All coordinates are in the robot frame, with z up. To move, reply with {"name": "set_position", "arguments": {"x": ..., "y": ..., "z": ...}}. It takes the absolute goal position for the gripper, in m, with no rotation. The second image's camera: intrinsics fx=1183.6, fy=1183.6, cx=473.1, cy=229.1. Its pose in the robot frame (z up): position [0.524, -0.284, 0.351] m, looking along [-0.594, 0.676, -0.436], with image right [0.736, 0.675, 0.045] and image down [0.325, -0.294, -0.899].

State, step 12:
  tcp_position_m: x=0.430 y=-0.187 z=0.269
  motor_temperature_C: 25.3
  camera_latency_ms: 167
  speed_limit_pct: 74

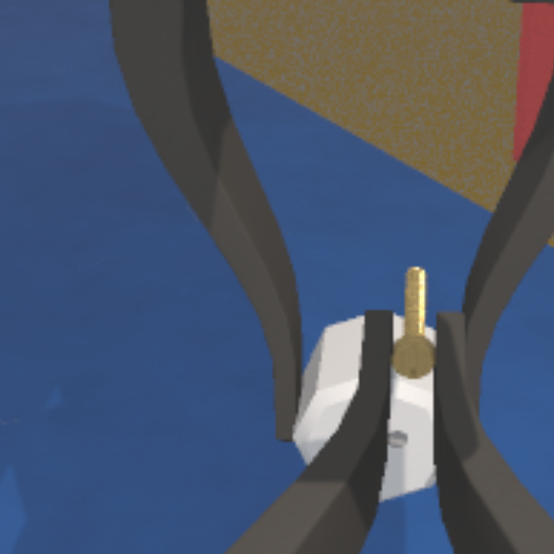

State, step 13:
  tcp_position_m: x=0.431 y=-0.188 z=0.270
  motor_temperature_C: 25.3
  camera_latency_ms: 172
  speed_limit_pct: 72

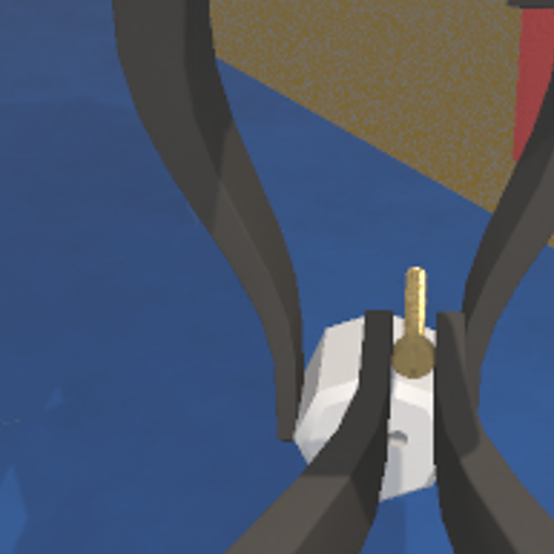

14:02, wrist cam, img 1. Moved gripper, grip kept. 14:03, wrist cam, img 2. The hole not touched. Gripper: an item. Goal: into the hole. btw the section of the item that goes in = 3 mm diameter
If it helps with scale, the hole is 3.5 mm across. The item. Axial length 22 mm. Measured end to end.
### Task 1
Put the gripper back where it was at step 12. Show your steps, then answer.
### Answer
Now at x=0.431 y=-0.188 z=0.270
Move by x=-0.001 y=0.001 z=-0.001
x: 0.431 - 0.001 = 0.430
y: -0.188 + 0.001 = -0.187
z: 0.270 - 0.001 = 0.269
=> {"name": "set_position", "arguments": {"x": 0.430, "y": -0.187, "z": 0.269}}
